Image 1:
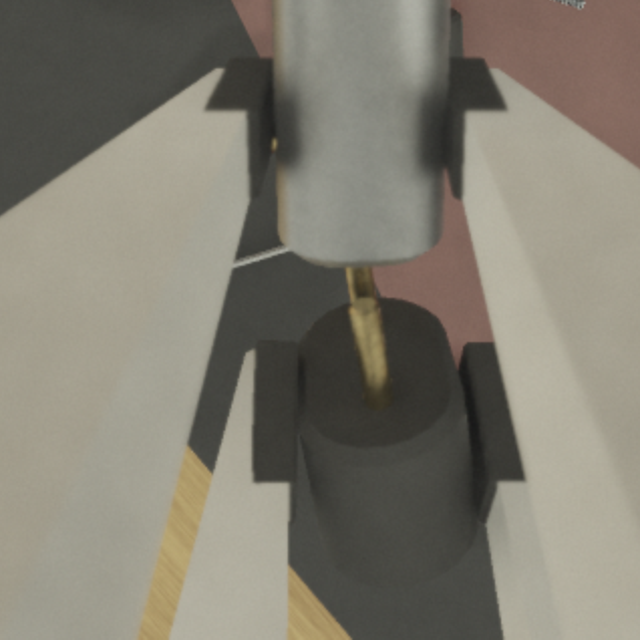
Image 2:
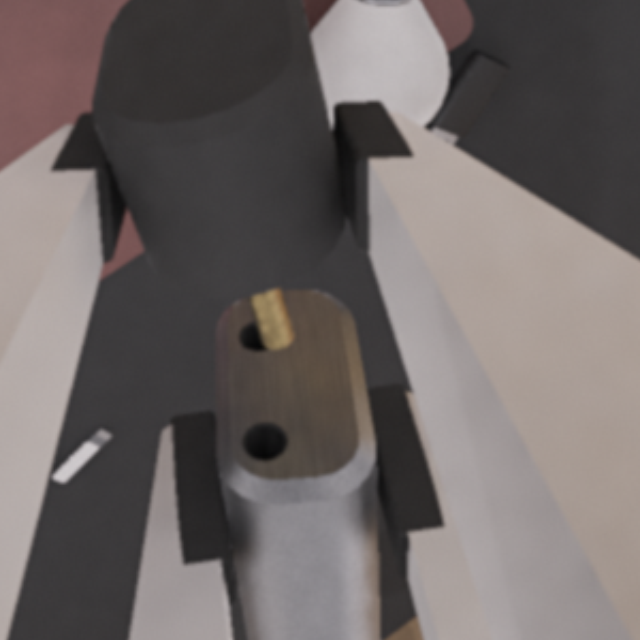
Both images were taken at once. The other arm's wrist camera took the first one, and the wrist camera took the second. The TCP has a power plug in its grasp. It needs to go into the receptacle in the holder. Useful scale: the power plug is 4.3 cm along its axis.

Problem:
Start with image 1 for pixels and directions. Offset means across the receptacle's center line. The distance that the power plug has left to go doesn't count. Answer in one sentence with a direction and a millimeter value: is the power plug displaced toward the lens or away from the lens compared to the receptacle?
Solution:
It is displaced 5.7 mm away from the lens.

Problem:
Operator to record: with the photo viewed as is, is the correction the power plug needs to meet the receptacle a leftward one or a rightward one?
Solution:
Rightward

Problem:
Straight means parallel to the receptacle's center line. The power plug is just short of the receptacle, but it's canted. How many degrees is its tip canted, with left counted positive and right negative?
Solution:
+8°

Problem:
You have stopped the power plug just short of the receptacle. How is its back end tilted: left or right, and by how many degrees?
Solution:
Right, 8°
